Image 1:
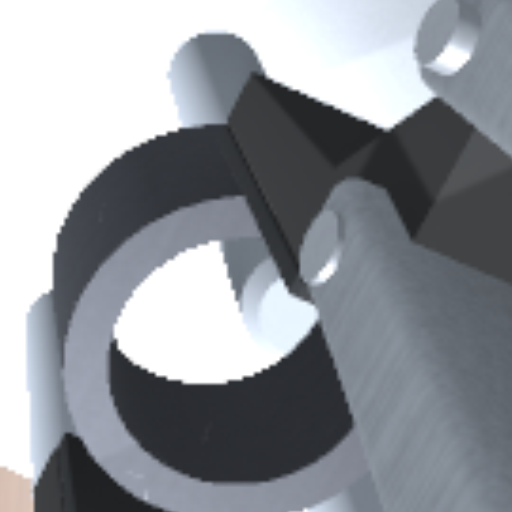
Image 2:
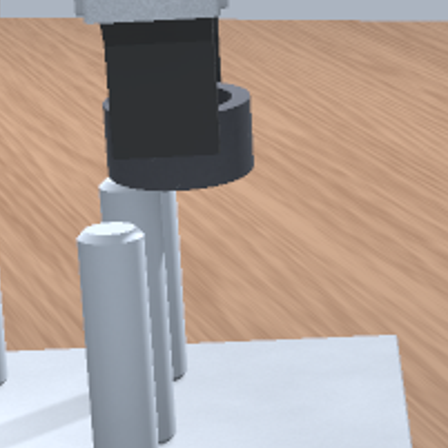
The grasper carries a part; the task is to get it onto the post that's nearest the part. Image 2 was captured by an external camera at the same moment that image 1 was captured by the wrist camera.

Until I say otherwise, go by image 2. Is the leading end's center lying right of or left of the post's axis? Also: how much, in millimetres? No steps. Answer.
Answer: Right, 11 mm
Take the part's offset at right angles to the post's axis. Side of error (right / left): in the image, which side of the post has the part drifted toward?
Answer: Right
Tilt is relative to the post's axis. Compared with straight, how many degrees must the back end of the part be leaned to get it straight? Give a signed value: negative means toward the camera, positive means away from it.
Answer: +3°
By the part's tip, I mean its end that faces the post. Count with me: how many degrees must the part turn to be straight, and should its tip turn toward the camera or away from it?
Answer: 3 degrees, toward the camera.
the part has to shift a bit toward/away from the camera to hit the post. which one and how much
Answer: away, 1 mm
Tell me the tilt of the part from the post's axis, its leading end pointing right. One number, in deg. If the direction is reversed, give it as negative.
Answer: 0
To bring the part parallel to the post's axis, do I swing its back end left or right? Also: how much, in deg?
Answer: 0 deg
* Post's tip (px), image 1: (308, 313)
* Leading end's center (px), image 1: (210, 273)
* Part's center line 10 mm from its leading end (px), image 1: (231, 330)
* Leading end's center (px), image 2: (181, 170)
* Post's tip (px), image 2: (128, 178)
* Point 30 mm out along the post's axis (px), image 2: (118, 33)
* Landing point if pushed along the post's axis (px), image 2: (181, 175)
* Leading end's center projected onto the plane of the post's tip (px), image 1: (208, 267)
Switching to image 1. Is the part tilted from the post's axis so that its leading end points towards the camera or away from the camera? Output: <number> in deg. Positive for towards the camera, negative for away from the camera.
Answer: -3
